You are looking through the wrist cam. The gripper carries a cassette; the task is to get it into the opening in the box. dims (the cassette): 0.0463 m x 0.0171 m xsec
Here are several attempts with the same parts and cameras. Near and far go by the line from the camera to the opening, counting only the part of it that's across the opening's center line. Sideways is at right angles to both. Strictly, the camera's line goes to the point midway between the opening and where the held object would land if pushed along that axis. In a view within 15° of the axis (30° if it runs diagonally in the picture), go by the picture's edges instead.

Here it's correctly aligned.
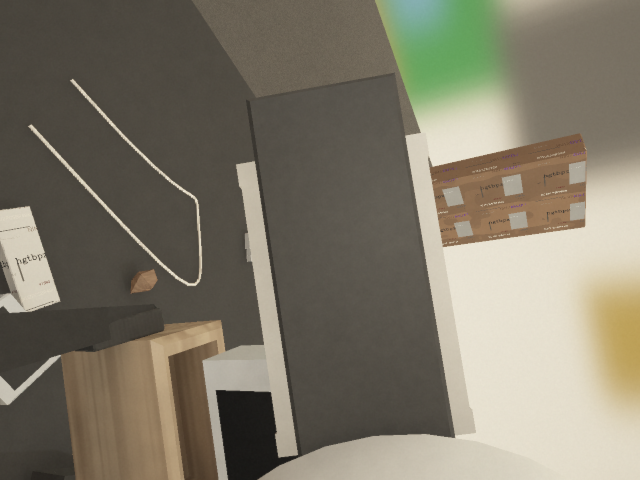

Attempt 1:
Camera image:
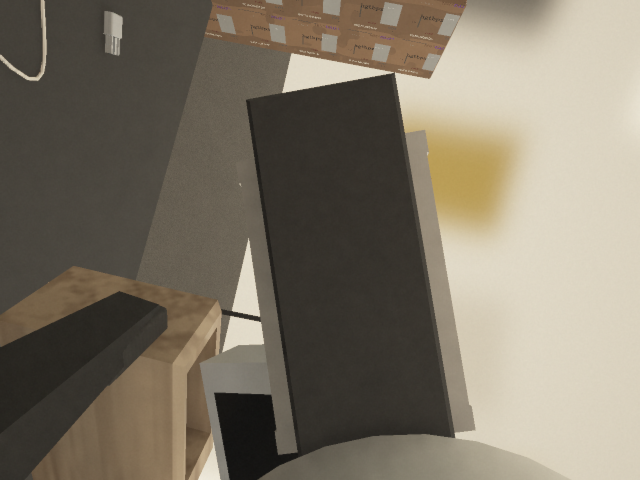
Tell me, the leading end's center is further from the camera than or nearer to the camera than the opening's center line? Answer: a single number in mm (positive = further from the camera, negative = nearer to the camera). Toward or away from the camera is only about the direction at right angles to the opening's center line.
-2.3
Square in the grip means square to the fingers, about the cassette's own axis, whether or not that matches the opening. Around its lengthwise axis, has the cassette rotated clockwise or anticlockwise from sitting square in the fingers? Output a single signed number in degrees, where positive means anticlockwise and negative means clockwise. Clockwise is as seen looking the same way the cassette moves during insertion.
3
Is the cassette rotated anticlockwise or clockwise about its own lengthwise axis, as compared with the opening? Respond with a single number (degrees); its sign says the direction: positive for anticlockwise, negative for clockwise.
-20
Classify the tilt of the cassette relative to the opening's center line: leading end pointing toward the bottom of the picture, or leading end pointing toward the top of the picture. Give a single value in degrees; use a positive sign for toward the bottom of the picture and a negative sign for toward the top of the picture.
7

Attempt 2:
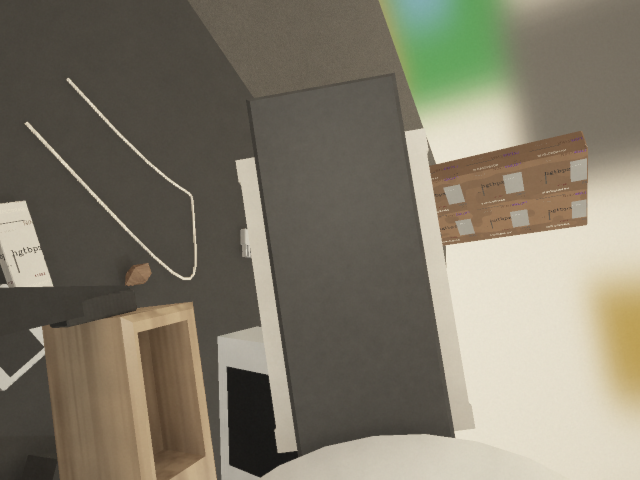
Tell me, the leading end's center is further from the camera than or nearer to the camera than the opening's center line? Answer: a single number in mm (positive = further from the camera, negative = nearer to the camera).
3.9
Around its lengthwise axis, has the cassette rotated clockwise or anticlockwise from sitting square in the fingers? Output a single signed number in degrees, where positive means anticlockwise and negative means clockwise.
-3
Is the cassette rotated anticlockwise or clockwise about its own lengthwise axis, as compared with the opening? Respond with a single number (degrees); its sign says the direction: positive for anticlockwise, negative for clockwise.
-2
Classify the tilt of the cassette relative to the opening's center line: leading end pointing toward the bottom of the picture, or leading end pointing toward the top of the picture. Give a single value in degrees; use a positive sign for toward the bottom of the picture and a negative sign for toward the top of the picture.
-8

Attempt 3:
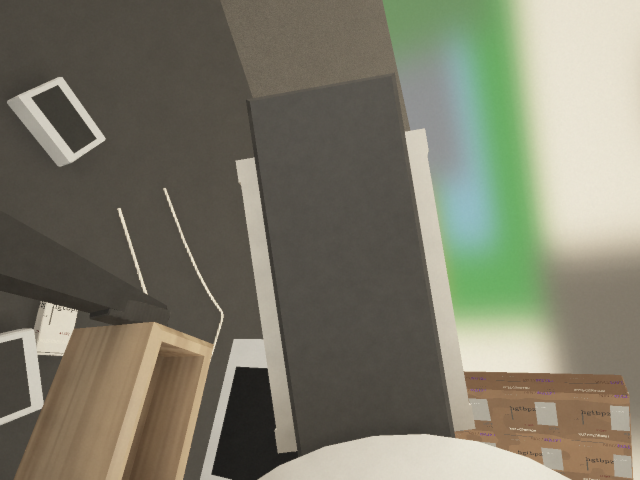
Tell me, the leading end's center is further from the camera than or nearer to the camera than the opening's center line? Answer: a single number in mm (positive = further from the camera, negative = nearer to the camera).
2.9
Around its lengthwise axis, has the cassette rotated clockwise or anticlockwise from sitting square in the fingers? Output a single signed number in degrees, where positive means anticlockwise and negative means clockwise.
-29
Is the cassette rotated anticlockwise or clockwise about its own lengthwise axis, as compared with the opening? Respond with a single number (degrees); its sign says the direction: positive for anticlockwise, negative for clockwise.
0
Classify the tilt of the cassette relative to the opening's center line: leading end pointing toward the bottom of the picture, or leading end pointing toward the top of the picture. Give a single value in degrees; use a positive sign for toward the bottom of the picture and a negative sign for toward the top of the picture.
-2

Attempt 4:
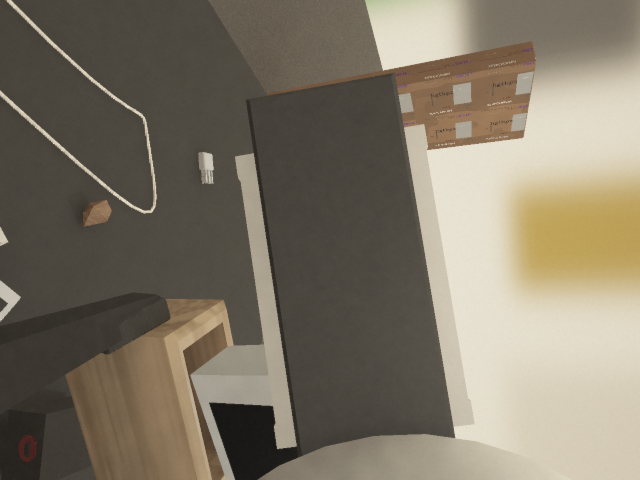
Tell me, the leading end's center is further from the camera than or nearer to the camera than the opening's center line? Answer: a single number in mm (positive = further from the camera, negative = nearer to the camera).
-6.5
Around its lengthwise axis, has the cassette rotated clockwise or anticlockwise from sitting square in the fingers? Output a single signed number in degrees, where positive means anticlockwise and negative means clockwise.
13
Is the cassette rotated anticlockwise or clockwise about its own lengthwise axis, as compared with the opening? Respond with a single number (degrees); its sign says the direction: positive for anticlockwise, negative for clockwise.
0
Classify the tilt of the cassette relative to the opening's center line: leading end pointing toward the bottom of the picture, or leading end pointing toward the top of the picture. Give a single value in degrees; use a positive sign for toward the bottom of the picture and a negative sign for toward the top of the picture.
3

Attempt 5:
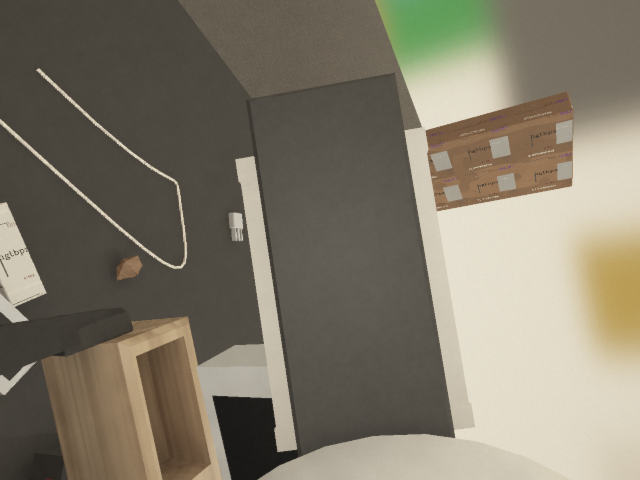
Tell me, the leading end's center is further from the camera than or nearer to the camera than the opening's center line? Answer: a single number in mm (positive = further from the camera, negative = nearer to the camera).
-3.7
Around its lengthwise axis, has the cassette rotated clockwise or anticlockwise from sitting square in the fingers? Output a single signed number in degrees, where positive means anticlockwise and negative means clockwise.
7
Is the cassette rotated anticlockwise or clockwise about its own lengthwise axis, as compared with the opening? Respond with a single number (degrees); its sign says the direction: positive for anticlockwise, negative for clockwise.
1
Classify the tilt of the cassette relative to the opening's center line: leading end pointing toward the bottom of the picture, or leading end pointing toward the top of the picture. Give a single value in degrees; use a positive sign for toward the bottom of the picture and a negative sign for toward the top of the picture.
0

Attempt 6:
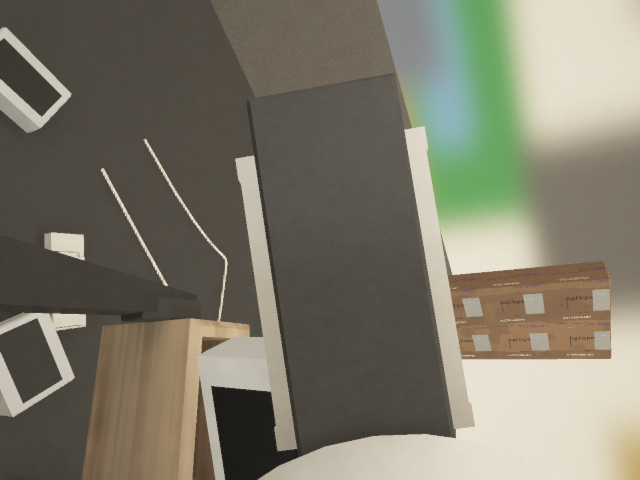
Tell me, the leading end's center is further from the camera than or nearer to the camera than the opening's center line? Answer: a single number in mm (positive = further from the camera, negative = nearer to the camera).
-10.9
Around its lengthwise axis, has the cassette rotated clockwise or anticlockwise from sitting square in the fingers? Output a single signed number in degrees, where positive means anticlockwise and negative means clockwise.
5
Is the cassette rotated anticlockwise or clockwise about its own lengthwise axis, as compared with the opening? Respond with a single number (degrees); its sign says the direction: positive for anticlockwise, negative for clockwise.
21
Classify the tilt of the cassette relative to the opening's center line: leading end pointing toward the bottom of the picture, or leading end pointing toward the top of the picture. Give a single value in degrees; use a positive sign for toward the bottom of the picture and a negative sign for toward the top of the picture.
-2

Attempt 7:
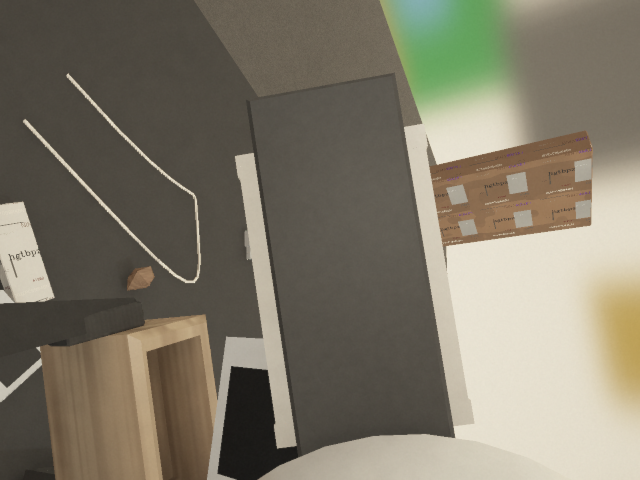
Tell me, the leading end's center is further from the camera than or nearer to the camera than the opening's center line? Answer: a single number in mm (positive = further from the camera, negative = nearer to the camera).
7.9
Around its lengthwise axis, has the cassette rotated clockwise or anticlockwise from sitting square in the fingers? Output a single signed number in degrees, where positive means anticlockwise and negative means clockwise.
-18
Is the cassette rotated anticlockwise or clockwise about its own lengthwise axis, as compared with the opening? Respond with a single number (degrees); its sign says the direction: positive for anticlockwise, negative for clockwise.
-18
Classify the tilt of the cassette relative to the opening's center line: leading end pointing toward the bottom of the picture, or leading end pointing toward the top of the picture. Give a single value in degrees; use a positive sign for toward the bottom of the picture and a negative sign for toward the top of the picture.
-4
